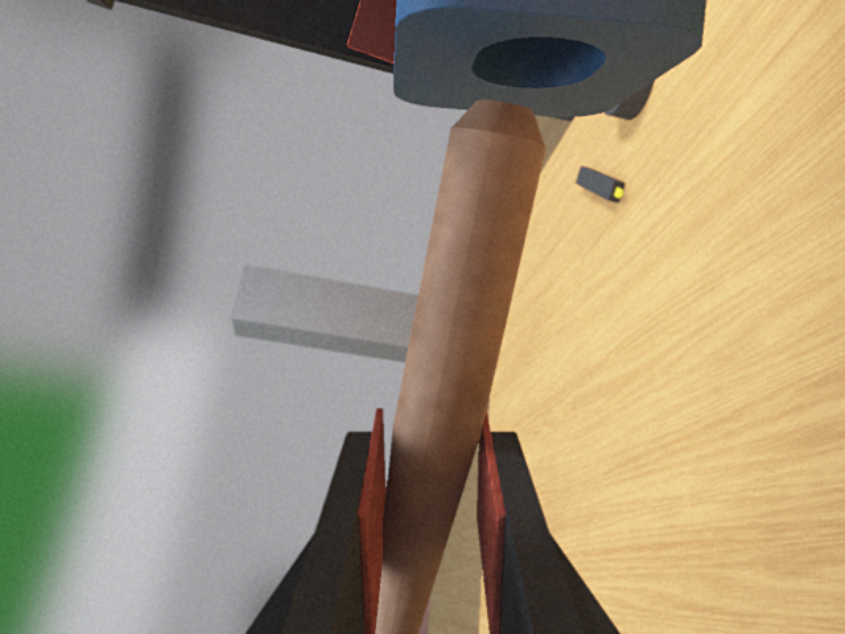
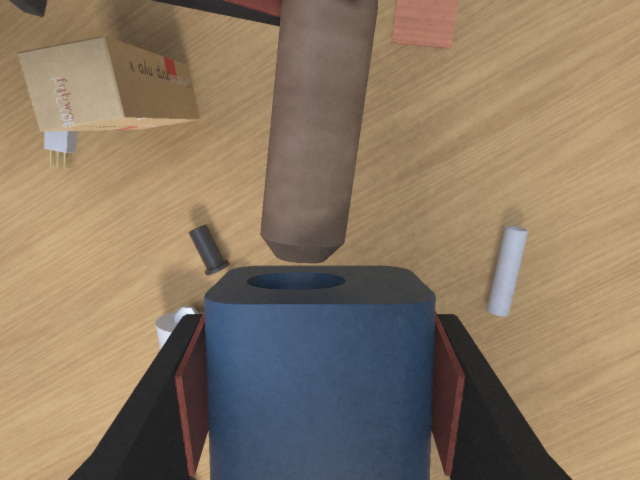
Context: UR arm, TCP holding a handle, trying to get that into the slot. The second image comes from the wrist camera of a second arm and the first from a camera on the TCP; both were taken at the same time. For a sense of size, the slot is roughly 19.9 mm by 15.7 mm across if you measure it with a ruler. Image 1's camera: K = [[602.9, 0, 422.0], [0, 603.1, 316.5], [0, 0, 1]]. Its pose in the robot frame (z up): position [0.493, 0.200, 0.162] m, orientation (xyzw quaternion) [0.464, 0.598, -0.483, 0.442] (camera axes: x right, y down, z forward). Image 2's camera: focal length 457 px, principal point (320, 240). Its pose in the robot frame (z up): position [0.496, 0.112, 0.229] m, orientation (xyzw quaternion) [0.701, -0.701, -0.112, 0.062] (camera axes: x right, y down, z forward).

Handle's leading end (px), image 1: (505, 108)
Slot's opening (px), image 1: (535, 65)
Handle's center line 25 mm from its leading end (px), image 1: (466, 295)
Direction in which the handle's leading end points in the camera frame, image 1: [0.19, -0.96, -0.21]
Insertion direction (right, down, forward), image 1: [0.06, -0.99, -0.10]
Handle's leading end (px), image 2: (300, 257)
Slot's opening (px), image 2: (296, 280)
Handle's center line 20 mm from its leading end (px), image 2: (312, 152)
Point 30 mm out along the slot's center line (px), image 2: (295, 128)
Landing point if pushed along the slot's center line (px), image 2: (300, 283)
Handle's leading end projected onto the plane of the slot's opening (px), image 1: (508, 66)
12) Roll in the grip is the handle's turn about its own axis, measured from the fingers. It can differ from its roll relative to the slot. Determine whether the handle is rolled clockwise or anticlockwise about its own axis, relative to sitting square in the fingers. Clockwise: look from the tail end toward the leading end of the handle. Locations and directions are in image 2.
Anticlockwise
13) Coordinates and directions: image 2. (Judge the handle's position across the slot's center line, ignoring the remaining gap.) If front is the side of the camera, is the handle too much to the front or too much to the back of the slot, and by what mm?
Too much to the front, 3.3 mm.
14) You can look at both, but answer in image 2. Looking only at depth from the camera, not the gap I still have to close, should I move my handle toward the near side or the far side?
Toward the far side.
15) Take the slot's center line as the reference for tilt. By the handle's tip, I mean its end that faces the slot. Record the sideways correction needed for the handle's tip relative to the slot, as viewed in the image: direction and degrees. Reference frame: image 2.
Right, 7°
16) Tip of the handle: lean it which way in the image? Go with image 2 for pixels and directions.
Right
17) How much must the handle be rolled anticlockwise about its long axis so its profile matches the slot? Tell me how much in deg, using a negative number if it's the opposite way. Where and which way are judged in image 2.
-15
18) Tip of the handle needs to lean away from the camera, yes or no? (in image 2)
No
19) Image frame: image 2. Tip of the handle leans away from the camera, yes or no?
Yes
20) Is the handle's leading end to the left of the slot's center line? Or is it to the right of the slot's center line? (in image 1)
Left
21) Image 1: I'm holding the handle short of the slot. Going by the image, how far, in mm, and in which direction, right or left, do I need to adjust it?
3.4 mm, right
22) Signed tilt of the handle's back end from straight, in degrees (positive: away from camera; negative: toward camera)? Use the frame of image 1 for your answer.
+6°
